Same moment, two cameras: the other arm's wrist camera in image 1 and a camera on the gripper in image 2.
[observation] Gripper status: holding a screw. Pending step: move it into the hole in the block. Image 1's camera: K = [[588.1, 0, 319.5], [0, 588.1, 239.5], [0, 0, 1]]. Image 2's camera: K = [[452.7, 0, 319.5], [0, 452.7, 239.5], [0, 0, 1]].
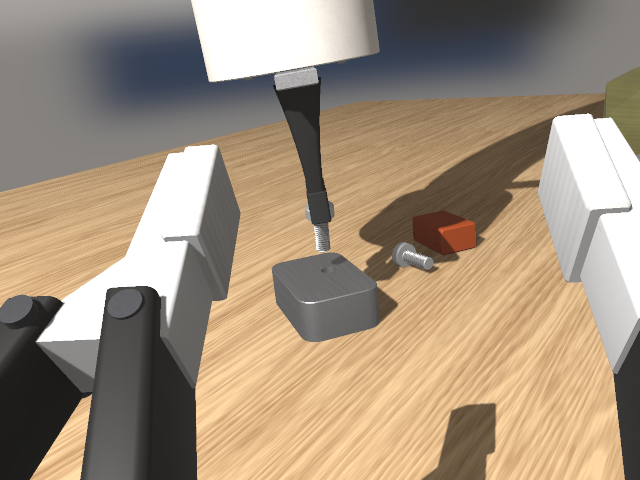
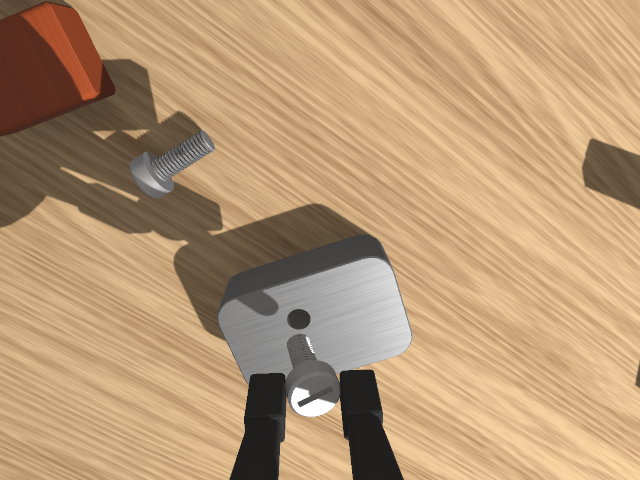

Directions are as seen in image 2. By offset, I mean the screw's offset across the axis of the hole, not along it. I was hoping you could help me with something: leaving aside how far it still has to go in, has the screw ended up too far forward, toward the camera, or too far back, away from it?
back

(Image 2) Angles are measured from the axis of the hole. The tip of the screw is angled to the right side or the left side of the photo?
It is angled to the left side.
